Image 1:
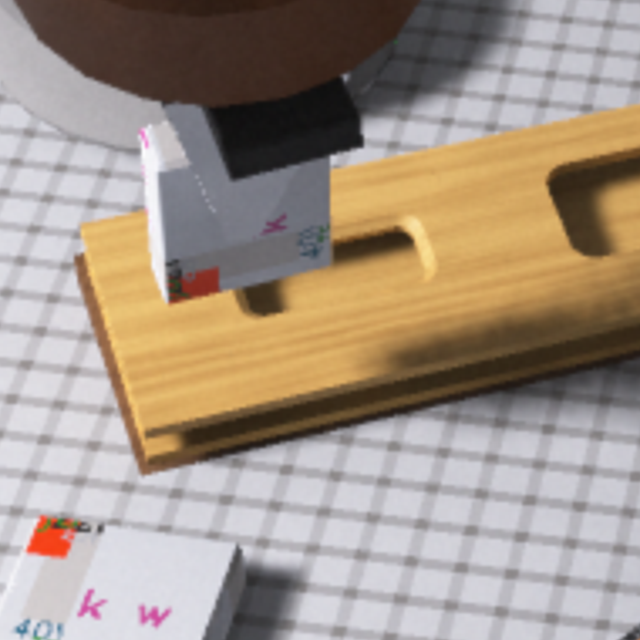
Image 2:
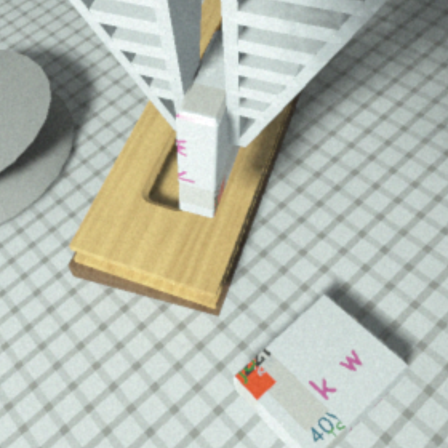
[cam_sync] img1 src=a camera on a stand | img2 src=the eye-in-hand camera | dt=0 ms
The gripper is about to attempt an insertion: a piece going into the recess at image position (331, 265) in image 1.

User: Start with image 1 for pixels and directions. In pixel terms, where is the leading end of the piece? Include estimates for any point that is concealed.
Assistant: (242, 267)
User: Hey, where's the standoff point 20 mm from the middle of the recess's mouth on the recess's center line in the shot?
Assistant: (327, 191)
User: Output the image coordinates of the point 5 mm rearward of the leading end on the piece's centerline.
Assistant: (241, 248)
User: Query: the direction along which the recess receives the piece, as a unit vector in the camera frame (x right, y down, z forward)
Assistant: [-0.10, 0.52, 0.85]
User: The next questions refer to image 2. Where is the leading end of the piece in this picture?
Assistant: (212, 173)
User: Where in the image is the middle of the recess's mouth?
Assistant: (182, 163)
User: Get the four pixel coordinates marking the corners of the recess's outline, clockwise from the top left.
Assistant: (181, 122), (217, 132), (183, 208), (144, 196)
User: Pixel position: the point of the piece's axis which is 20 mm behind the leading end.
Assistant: (214, 119)
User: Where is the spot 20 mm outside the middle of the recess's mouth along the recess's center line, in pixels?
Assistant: (180, 121)
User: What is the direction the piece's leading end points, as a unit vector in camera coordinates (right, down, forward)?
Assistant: [0.01, 0.56, 0.83]
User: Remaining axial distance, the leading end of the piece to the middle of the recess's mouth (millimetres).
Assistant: 26.0 mm
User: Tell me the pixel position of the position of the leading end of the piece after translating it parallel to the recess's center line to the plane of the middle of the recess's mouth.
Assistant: (211, 225)
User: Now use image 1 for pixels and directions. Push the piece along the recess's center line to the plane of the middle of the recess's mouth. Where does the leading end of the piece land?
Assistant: (251, 363)
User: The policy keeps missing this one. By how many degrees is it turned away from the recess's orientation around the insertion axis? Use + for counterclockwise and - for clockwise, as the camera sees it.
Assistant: 2.3°
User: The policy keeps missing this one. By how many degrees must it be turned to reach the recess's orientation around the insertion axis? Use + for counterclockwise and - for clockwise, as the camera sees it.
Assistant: -2.3°
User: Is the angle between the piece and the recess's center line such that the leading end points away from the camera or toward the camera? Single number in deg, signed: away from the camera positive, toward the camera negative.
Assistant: 0.0
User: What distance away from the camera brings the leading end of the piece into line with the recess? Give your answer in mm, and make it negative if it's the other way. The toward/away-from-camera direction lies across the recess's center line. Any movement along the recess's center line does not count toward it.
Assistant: 19.6
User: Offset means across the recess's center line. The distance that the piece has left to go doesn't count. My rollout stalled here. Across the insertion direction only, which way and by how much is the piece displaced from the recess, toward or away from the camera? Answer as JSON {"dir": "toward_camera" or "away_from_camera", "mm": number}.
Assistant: {"dir": "toward_camera", "mm": 19.6}
